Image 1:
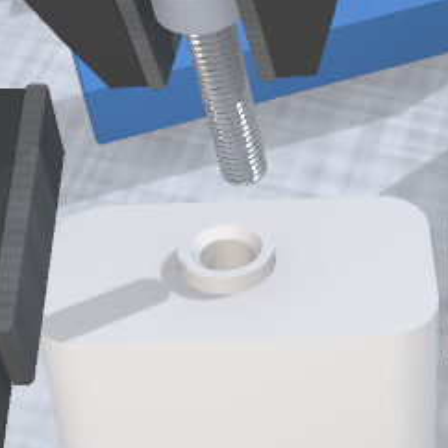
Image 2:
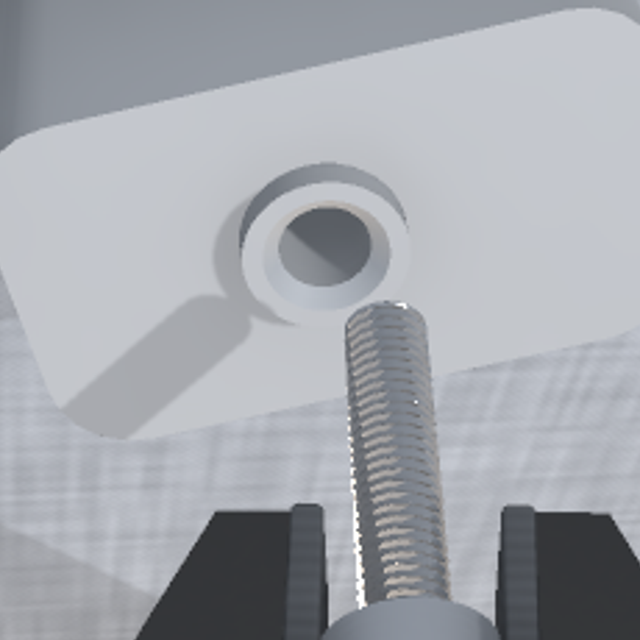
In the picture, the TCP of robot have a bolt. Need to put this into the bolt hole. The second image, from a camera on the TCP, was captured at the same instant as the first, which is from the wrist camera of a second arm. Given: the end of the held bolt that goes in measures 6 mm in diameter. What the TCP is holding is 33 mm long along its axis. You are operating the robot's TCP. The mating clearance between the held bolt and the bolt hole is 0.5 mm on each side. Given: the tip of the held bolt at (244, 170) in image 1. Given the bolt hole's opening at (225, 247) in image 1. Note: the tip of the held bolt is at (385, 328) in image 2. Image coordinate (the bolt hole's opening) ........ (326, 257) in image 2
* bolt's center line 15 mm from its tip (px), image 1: (223, 82)
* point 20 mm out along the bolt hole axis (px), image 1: (213, 119)
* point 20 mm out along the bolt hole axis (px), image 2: (354, 421)
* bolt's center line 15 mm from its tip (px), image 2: (397, 496)
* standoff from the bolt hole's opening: 12 mm
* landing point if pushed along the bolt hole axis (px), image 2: (367, 238)
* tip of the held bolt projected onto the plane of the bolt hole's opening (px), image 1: (251, 242)
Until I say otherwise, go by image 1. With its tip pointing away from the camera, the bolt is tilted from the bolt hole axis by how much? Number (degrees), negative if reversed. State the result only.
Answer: 10
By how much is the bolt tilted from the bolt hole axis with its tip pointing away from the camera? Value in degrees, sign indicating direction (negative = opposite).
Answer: 10
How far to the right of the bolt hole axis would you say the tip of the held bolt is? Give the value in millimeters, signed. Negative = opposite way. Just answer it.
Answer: 3
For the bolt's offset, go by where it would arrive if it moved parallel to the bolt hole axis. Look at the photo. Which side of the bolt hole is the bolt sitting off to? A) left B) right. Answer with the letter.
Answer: B
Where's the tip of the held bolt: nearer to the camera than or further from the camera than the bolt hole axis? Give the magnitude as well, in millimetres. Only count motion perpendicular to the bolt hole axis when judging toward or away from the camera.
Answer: further, 1 mm
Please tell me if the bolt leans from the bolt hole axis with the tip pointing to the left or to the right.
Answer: right
